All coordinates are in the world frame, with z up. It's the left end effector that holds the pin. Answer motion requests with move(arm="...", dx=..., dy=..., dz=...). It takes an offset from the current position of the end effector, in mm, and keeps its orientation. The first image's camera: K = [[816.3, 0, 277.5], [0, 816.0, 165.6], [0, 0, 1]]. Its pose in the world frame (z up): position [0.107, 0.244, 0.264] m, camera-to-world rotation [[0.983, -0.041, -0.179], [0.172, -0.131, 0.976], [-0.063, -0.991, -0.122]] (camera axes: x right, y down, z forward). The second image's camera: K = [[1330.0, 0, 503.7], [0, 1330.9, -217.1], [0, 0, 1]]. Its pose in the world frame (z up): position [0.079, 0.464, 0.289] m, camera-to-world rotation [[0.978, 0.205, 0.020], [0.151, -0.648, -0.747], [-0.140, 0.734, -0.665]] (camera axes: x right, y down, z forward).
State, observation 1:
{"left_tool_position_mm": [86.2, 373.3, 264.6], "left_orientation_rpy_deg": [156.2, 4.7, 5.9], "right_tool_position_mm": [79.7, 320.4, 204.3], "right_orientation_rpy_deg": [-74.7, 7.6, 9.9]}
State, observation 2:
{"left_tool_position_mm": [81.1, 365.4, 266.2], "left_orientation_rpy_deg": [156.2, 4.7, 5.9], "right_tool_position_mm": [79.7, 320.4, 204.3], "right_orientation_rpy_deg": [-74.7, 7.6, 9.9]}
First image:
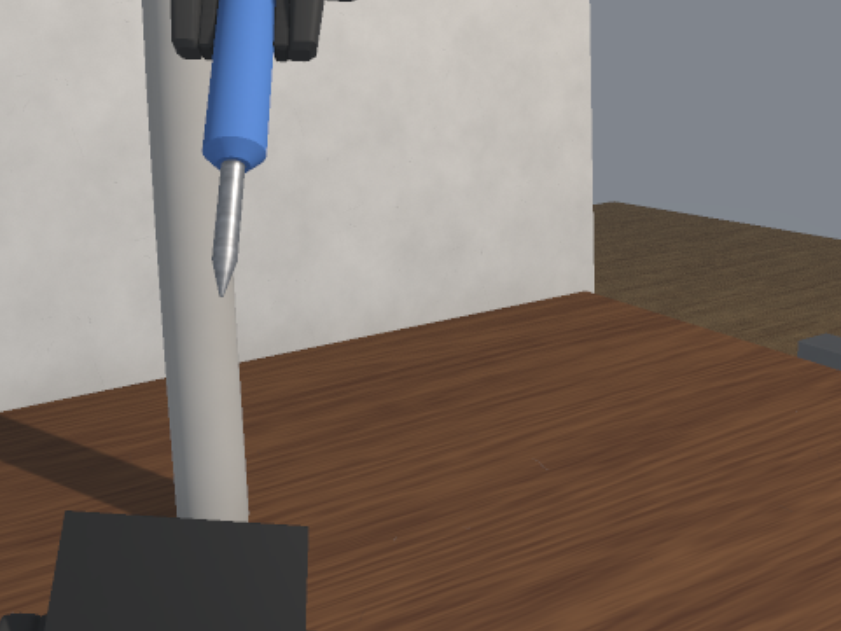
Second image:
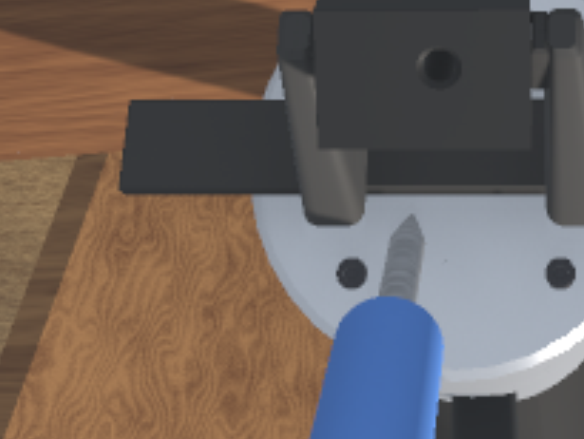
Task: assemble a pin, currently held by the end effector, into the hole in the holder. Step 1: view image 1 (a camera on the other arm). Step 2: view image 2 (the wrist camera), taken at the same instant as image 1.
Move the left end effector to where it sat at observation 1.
move(arm="left", dx=5.1, dy=7.9, dz=-1.6)
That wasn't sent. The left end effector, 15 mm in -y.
move(arm="left", dx=0.0, dy=-15.0, dz=0.0)
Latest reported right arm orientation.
[-74.7, 7.6, 9.9]
